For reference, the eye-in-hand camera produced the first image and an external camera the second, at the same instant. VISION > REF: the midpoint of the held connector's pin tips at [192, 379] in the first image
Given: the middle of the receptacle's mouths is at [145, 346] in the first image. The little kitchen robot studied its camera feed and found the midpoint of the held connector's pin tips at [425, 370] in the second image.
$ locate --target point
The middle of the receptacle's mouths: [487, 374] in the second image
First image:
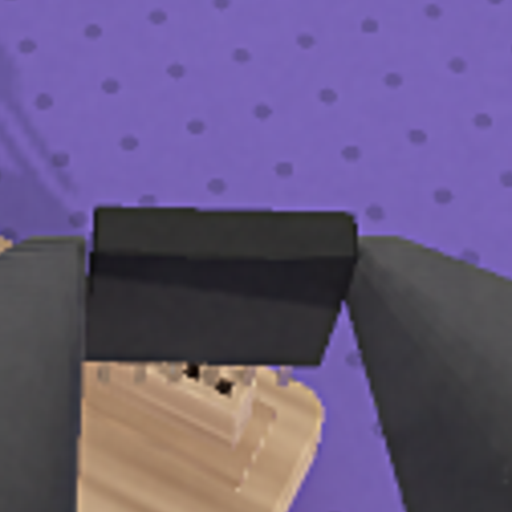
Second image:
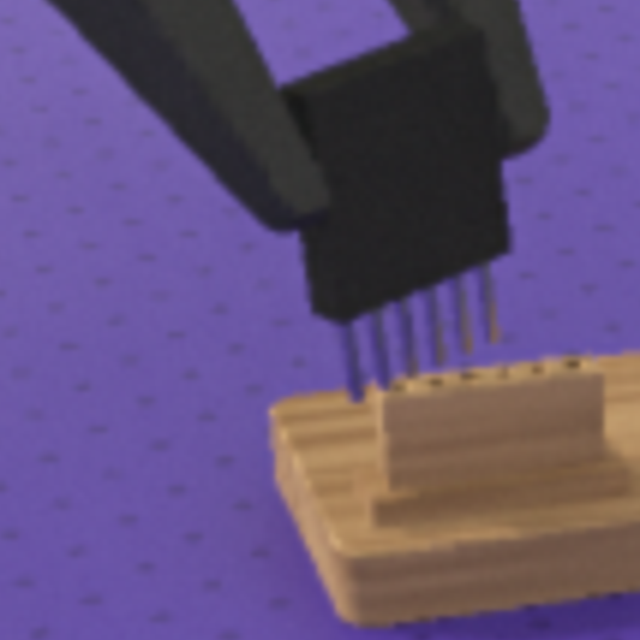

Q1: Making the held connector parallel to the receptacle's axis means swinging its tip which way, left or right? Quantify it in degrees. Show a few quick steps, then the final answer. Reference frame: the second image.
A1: Tip at [425, 370]
30 mm back along its center line: [385, 83]
If it were straight, that would be at [407, 81]
The difference has a component of 22.2 px left
At about 10.58 px/mm, that's 22.2 / 10.58 = 2.1 mm
Its tail end leans asin(2.1 / 30) = 4° that way, so its tip points right
So: 4° left

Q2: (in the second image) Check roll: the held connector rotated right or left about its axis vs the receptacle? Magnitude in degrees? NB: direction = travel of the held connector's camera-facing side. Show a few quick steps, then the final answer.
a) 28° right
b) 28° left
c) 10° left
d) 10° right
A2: Across its tip, its midline runs from [353, 402] to [496, 339]
Matched to the receptacle, that would run from [333, 388] to [517, 353]
So it's rolled about 28° right
So: a
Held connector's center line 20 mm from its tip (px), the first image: [212, 295]
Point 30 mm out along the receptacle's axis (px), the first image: [149, 196]
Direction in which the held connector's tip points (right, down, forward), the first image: [-0.06, 0.55, 0.83]
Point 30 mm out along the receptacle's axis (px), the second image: [471, 85]
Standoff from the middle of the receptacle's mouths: 0.7 mm
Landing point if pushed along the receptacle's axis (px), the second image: [426, 376]
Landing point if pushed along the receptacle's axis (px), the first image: [192, 382]

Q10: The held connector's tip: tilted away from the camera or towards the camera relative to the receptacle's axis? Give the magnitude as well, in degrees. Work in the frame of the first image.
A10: 2° away
